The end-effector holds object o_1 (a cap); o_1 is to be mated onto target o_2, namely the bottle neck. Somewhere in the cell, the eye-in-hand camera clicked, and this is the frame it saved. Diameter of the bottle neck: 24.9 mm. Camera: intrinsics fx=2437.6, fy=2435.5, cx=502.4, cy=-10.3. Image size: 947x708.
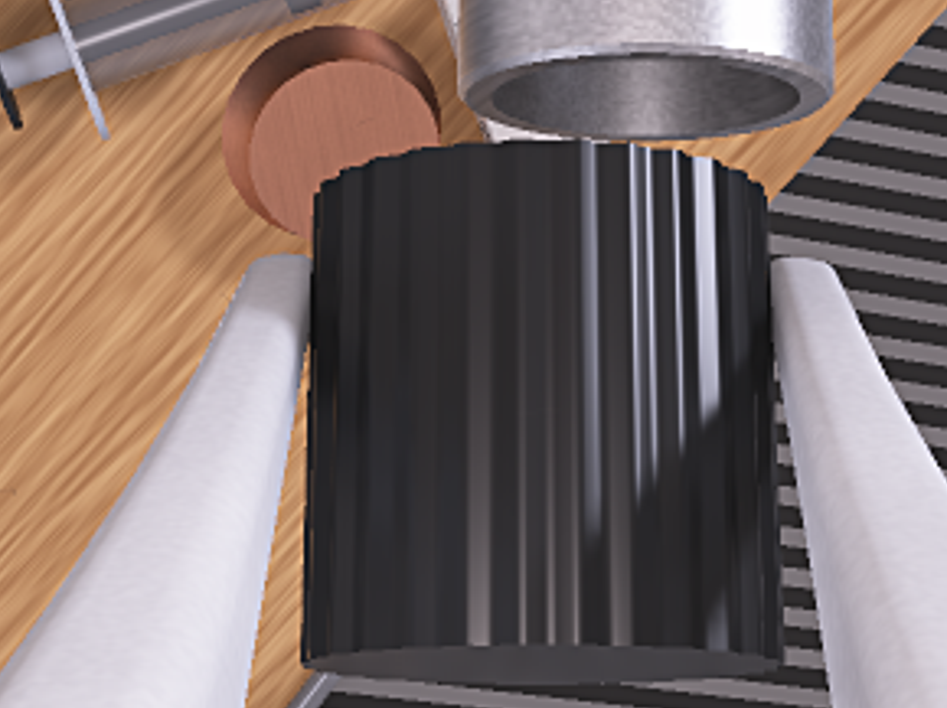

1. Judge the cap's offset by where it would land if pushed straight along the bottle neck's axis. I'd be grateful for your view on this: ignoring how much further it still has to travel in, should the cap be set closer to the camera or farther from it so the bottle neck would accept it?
closer
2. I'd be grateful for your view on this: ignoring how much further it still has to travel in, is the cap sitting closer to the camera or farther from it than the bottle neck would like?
farther
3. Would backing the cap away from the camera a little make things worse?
Yes
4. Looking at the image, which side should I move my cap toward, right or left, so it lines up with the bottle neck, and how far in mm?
Right, 7 mm
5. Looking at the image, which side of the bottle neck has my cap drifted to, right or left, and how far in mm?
Left, 7 mm
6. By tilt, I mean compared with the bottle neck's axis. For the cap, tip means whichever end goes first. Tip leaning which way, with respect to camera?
Away from the camera.
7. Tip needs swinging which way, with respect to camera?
Toward the camera.
